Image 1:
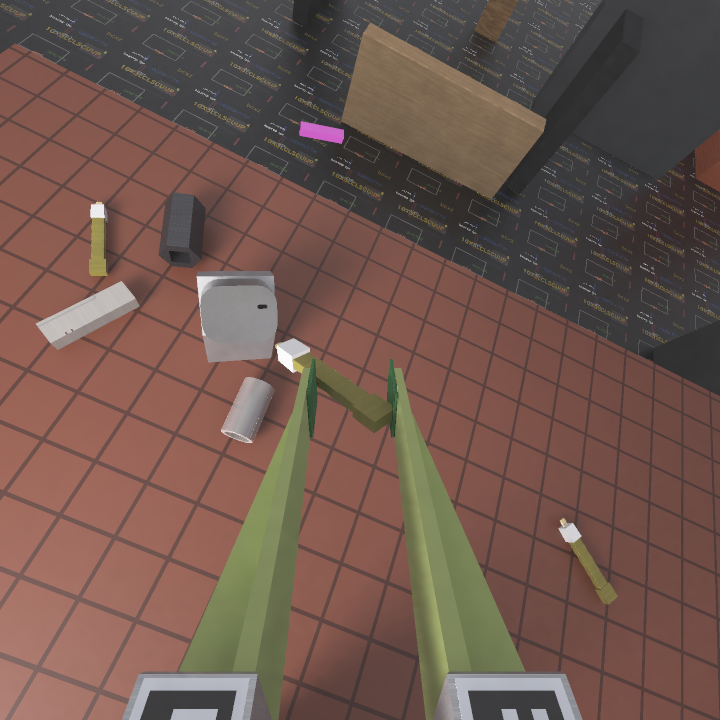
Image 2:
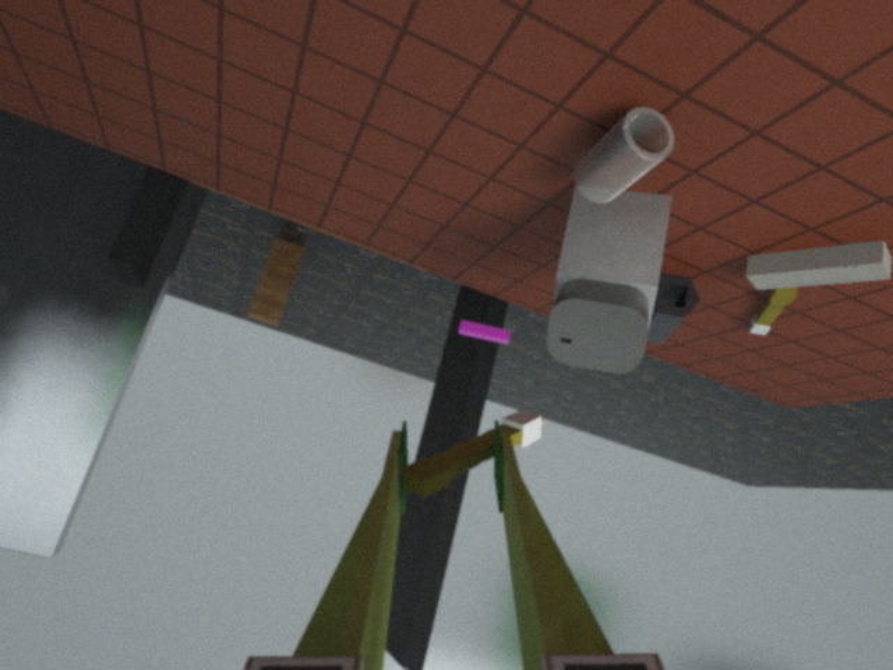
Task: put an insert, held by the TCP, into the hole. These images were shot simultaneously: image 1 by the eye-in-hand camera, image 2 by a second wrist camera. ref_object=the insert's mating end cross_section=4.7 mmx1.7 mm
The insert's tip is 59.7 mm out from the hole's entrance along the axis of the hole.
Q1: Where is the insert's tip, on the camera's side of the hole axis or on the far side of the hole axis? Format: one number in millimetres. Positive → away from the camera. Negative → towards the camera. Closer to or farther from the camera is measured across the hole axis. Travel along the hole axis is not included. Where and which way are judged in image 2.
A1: -1
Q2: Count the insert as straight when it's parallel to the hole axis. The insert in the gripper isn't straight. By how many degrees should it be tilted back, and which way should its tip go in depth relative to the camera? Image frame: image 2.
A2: 7°, tip toward the camera
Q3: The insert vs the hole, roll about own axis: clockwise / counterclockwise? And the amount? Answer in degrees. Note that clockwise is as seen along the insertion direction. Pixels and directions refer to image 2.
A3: Counterclockwise, 8°
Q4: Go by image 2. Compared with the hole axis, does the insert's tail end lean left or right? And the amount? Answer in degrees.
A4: Left, 27°
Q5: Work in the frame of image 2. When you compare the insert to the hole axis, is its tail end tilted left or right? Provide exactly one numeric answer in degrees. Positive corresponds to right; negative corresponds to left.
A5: -27
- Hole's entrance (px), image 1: [262, 306]
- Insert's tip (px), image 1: [278, 344]
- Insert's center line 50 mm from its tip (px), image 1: [363, 404]
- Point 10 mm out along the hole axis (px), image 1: [264, 311]
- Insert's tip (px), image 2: [539, 419]
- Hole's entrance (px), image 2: [565, 340]
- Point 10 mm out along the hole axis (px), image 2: [562, 352]
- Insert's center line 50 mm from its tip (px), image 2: [437, 470]
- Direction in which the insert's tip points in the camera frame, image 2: [0.68, -0.19, 0.71]
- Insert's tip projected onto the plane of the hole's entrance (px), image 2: [564, 337]
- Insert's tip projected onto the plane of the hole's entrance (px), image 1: [263, 309]
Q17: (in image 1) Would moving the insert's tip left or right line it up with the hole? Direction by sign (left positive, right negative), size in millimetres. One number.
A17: 0
